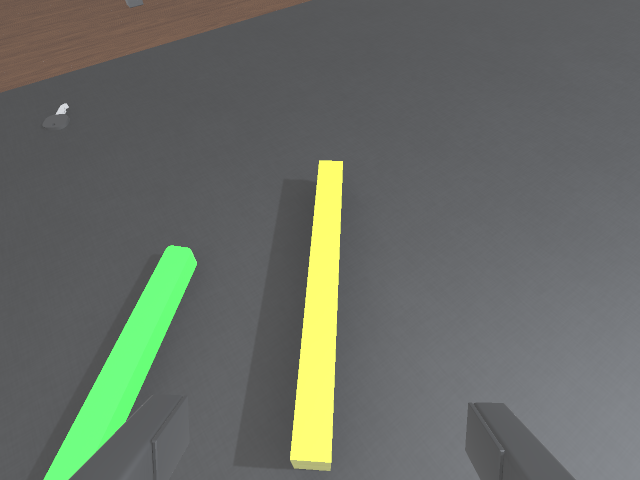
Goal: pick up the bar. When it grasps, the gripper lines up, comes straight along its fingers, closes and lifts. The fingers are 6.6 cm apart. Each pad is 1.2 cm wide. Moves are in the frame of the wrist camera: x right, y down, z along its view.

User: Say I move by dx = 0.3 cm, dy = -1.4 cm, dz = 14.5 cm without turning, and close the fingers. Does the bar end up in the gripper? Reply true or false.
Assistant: true

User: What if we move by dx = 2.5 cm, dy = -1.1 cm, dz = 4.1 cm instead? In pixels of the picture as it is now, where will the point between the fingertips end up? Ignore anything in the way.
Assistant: (398, 335)

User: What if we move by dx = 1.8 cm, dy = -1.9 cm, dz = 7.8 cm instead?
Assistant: (363, 295)

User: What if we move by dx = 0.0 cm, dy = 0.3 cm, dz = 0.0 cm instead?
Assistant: (326, 433)

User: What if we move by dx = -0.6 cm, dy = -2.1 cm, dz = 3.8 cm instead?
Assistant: (305, 305)

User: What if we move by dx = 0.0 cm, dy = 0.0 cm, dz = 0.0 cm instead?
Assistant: (326, 423)

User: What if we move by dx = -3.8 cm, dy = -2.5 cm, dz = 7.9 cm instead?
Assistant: (239, 280)

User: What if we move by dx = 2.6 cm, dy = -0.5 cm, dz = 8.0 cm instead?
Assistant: (381, 325)
